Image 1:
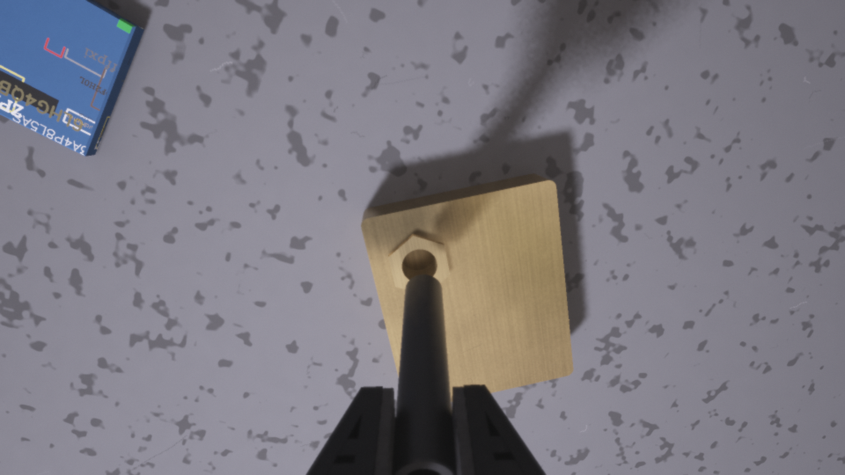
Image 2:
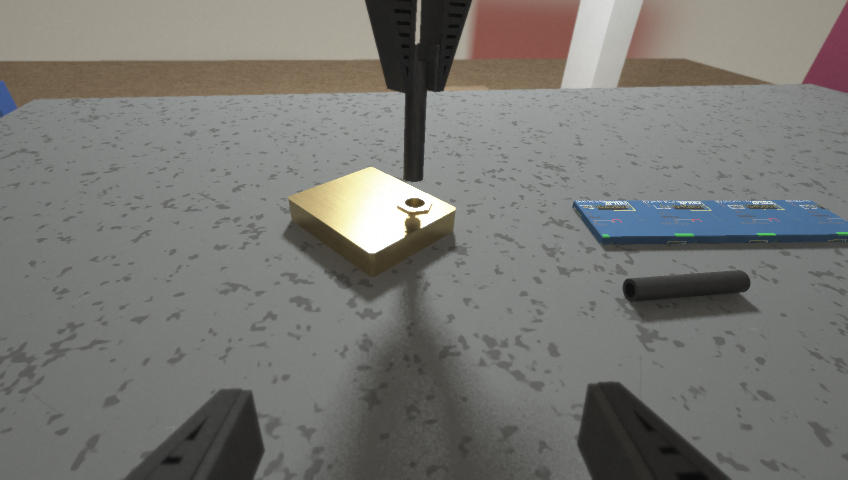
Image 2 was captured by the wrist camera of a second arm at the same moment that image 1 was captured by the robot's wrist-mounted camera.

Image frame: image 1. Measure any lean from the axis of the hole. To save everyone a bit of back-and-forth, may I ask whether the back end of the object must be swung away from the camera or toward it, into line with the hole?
Toward
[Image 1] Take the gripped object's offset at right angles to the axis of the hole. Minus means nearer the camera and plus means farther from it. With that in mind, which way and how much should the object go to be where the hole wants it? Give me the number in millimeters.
-2 mm
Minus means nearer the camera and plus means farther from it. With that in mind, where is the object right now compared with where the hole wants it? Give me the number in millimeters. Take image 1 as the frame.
+2 mm
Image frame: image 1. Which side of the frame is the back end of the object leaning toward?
Left
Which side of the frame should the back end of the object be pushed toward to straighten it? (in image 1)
Right
